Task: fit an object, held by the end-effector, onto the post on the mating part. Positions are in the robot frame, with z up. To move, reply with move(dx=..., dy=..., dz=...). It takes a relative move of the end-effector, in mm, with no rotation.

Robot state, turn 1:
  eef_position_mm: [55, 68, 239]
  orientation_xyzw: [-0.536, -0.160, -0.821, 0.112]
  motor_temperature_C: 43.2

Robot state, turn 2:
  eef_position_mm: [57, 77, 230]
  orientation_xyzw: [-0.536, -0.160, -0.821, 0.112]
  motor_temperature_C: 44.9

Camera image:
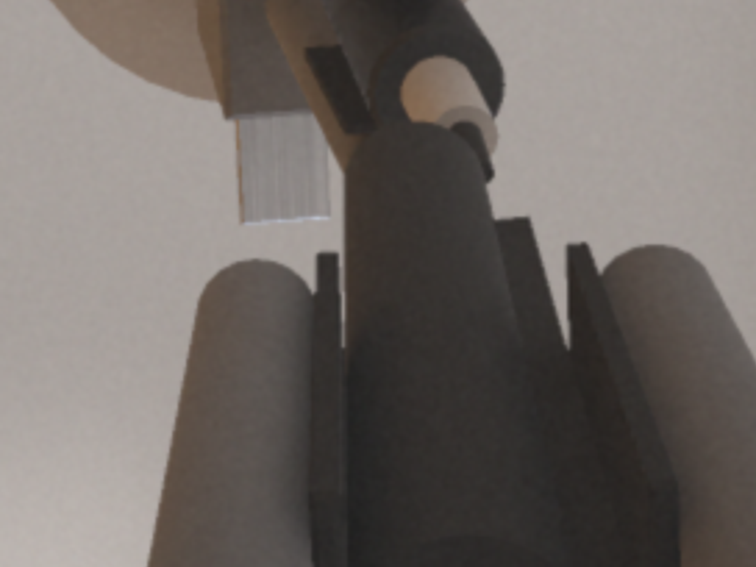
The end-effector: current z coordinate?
230 mm
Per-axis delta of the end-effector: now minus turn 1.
[2, 9, -9]
